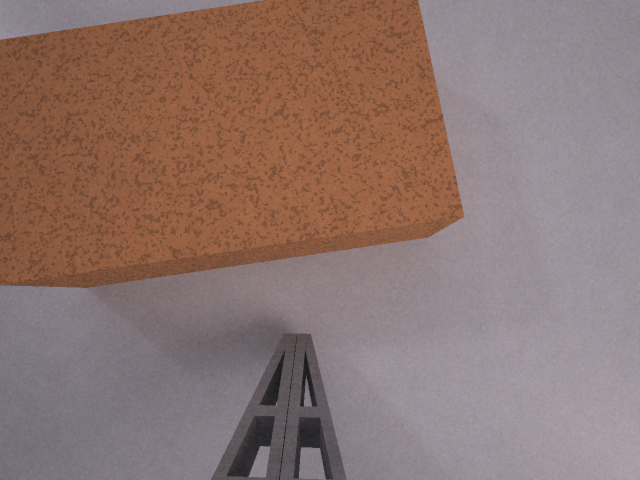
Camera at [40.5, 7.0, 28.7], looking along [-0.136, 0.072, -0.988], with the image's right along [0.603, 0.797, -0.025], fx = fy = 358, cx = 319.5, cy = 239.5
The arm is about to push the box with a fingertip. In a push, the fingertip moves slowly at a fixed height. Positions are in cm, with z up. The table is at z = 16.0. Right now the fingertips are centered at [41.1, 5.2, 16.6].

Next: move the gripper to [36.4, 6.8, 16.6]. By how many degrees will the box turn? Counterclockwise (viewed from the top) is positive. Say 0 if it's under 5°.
0
